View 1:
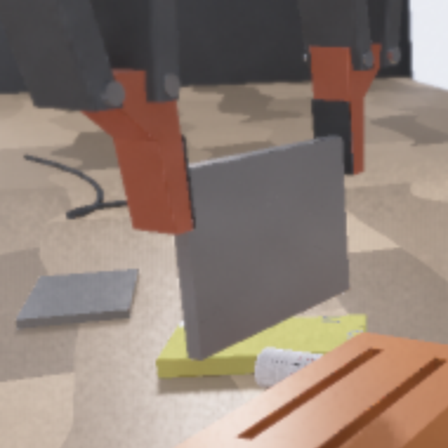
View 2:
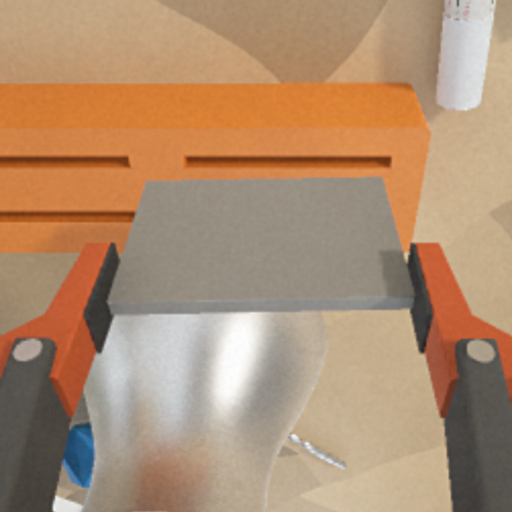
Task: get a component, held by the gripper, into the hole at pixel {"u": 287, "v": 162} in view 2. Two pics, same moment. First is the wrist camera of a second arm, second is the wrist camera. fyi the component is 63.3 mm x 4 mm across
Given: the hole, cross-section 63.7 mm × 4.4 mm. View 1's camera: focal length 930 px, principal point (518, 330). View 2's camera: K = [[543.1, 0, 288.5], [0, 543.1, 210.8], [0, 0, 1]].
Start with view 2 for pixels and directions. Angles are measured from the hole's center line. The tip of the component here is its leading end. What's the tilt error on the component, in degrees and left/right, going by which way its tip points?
2° left
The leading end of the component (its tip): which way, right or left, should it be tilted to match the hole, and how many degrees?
Right, 2°
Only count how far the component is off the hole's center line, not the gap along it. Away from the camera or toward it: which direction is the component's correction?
Away from the camera.
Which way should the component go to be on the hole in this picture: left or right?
right
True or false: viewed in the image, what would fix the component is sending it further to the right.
True
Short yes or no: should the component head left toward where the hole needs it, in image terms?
No
